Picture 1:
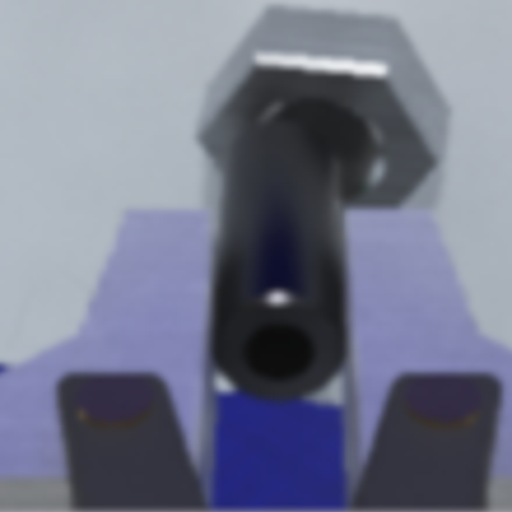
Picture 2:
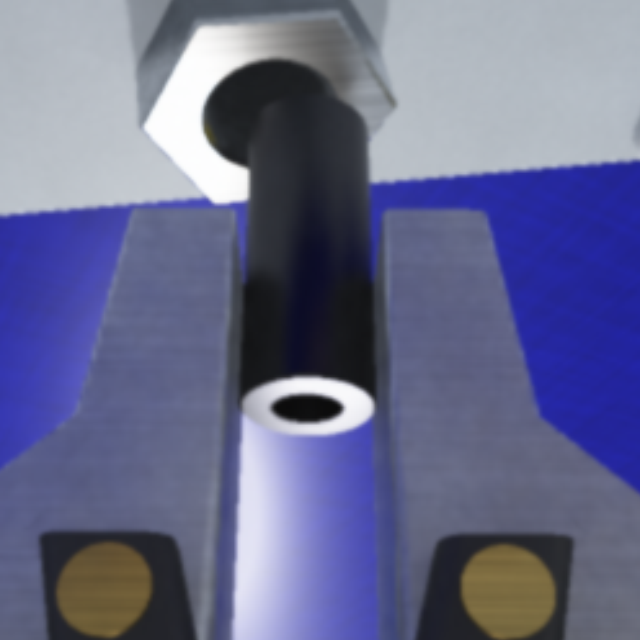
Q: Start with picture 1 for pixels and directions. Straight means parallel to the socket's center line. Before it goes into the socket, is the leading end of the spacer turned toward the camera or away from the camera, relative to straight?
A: away

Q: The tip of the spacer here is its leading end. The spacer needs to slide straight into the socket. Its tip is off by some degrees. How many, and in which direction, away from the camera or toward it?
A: 9 degrees, away from the camera.

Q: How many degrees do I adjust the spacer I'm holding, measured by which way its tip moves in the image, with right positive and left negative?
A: 7°

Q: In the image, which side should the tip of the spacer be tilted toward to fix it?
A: Right

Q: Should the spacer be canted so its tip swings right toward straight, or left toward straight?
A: Right

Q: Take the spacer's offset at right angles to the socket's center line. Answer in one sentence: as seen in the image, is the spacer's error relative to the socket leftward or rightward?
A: Its error is leftward.

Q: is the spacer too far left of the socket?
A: yes

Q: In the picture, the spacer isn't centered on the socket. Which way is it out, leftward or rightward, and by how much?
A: Leftward, 2.8 mm
